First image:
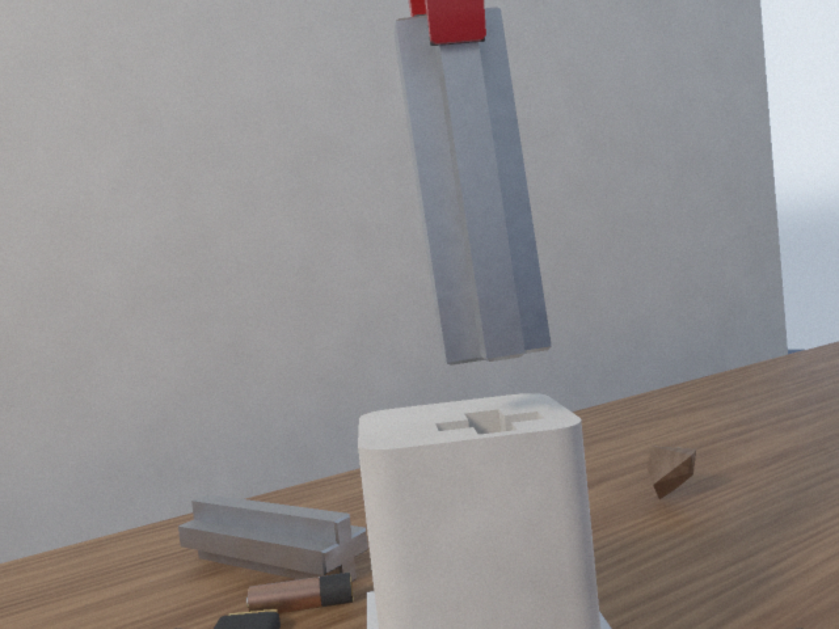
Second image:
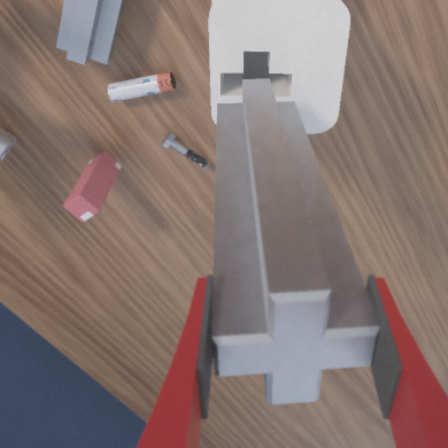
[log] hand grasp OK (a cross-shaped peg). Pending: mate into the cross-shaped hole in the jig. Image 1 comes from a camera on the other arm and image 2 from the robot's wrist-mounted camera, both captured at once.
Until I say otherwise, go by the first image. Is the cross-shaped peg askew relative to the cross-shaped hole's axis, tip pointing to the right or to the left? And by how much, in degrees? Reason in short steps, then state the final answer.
Tip at [496, 357]
50 mm back along its center line: [474, 212]
If it were straight, that would be at [481, 210]
The difference has a component of 7.1 px to the left
At about 2.96 px/mm, that's 7.1 / 2.96 = 2.4 mm
Its rear end leans asin(2.4 / 50) = 3° that way, so its tip points to the right
Final answer: Right, 3°
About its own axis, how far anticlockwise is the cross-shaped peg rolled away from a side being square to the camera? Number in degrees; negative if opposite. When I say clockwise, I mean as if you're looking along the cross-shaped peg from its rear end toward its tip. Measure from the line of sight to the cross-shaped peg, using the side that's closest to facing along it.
10
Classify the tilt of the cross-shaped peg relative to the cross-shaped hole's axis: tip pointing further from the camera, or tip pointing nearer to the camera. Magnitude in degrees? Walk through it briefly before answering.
If it were straight, the cross-shaped peg would be seen about 83° from end-on
It's seen about 86° from end-on
Its rear end leans 86 - 83 = 3° further from the camera, so its tip points nearer to the camera
Final answer: Nearer, 3°
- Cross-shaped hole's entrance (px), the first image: [489, 421]
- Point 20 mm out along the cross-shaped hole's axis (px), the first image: [483, 363]
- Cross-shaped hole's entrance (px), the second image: [256, 85]
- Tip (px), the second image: [255, 113]
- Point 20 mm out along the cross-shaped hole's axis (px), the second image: [256, 102]
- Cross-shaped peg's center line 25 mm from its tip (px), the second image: [260, 140]
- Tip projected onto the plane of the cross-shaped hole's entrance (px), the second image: [255, 93]
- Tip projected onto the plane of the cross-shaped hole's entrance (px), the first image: [502, 419]
